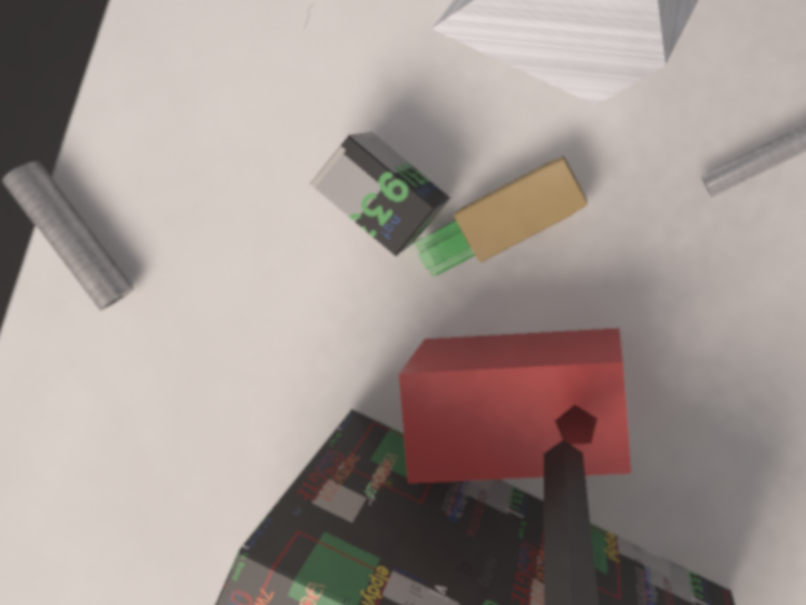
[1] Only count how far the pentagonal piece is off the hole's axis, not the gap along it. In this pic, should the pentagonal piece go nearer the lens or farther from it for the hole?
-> Nearer
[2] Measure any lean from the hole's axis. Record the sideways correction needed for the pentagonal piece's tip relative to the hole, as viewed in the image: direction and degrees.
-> Right, 5°
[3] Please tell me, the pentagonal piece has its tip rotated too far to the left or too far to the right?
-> Too far to the left.
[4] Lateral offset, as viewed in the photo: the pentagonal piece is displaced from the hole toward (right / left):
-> Left
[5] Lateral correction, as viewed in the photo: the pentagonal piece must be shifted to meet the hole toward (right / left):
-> Right
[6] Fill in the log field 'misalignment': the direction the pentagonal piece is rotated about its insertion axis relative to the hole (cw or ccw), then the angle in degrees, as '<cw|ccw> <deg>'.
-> cw 4
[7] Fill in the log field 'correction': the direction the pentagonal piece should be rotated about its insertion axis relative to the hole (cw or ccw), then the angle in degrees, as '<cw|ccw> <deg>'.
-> ccw 4
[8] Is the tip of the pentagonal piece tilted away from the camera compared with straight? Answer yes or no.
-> no
